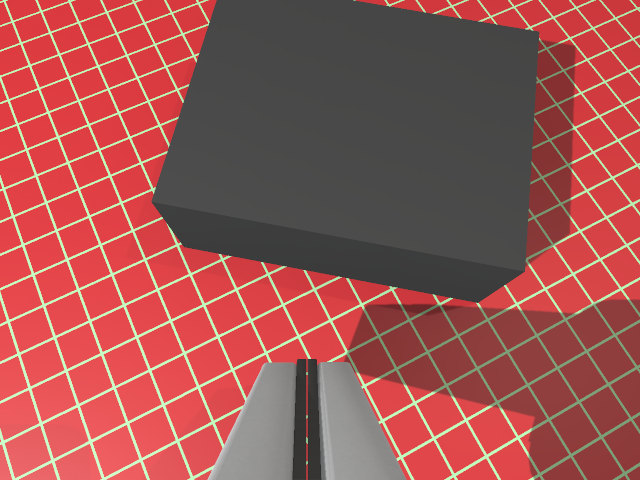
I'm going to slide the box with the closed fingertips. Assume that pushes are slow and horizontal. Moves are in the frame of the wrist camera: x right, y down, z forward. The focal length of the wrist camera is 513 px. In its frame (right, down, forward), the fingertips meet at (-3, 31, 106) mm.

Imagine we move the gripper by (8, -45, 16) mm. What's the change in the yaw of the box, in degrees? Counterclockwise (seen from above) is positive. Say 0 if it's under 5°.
0
